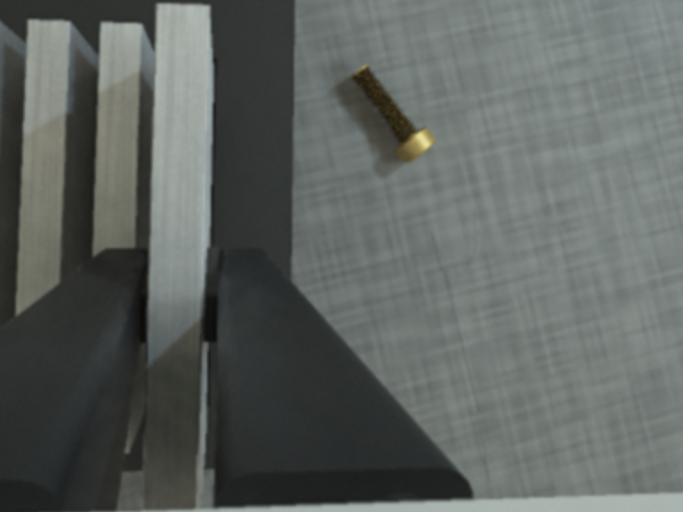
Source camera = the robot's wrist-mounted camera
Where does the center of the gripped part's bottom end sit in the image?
[191, 254]
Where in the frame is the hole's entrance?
[193, 228]
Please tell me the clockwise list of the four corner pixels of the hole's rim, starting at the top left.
[178, 56], [216, 58], [209, 406], [169, 407]
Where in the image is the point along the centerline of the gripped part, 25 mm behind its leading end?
[185, 263]
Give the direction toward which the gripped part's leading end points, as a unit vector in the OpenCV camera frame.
[-0.12, 0.09, 0.99]
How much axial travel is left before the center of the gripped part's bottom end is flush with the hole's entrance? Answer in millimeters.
Can't tell exactly from nearly end-on: roughly 0 to 17 mm. A side view would settle it.
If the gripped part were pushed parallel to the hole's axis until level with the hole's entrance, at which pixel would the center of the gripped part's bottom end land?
[193, 251]
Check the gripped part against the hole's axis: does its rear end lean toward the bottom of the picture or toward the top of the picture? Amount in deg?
0°
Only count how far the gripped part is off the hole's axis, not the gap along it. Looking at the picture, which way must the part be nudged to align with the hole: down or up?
Up
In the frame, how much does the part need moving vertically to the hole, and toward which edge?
4.5 mm, toward the top edge
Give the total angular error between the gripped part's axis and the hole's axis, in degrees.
0
